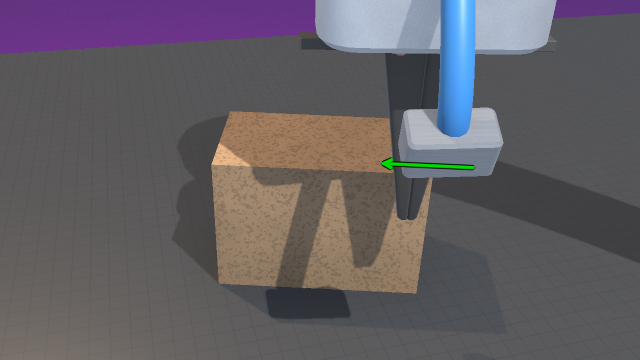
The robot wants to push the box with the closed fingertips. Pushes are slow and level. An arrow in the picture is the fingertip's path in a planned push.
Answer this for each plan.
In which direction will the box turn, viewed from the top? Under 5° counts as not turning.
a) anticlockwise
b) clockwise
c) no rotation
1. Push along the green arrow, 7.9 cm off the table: c
